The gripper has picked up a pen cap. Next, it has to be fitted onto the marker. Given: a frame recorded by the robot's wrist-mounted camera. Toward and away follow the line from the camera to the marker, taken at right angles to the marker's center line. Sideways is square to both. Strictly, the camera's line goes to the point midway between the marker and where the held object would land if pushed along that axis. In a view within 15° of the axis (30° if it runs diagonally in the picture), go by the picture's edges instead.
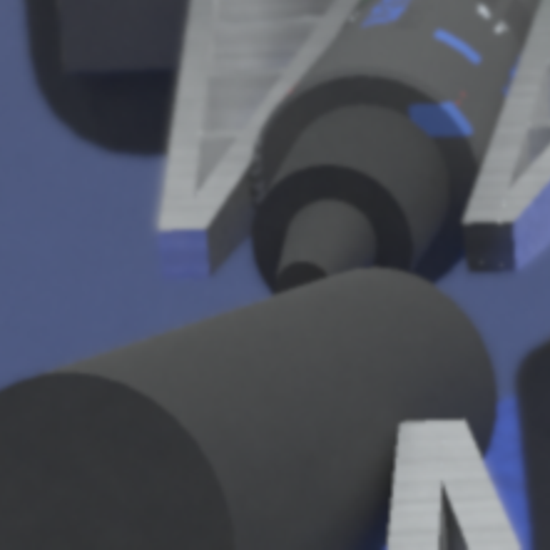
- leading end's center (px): (379, 393)
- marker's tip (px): (303, 289)
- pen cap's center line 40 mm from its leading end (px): (142, 514)
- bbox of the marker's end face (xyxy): [275, 261, 332, 317]
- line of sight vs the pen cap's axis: 21 degrees
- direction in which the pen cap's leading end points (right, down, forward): [0.30, 0.06, 0.95]
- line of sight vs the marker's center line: 22 degrees
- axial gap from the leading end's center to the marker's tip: 4 mm
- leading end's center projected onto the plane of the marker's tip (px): (388, 372)
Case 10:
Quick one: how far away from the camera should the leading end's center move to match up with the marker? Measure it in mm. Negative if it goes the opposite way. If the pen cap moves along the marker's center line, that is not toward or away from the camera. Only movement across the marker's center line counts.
-3
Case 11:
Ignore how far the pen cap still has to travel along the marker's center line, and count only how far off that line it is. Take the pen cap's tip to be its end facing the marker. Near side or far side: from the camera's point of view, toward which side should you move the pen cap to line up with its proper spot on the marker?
Near side
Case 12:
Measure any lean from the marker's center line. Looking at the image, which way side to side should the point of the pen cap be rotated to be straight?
Left
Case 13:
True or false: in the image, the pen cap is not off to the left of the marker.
True
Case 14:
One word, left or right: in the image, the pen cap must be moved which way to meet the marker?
left
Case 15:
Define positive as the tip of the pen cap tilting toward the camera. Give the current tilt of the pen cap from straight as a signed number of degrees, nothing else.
-6
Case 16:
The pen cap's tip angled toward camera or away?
away
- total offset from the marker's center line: 9 mm
